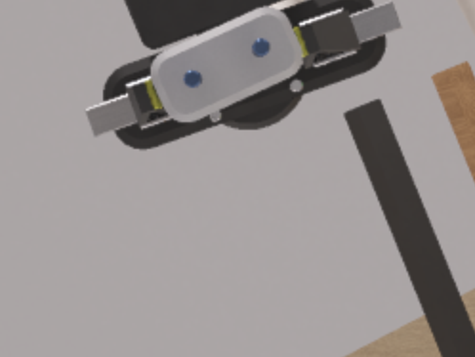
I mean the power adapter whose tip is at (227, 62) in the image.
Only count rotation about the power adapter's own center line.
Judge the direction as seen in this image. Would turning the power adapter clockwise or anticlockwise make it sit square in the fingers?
clockwise
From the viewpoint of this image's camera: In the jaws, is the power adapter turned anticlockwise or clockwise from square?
anticlockwise
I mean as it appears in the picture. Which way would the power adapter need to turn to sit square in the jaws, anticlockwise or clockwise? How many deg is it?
5° clockwise
